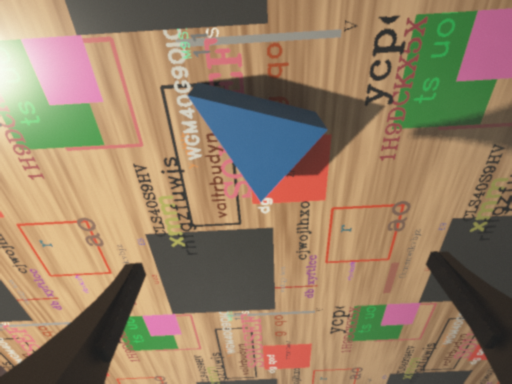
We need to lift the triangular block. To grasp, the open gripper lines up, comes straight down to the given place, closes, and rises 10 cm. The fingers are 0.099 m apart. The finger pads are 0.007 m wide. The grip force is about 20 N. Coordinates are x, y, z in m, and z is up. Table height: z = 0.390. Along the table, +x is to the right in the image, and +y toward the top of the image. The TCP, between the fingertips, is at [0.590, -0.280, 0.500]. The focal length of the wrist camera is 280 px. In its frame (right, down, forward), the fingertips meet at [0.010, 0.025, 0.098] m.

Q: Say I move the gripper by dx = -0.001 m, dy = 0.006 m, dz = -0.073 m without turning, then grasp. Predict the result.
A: The fingers miss it, and close on air.

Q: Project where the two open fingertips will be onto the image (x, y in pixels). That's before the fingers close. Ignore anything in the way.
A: [183, 162] and [359, 155]

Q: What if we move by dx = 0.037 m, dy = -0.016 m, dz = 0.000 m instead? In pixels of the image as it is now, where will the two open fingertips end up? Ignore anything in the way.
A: [250, 295] and [510, 285]

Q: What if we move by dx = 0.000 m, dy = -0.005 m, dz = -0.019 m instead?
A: [161, 241] and [399, 232]

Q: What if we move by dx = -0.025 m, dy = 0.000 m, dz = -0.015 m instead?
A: [93, 239] and [343, 230]
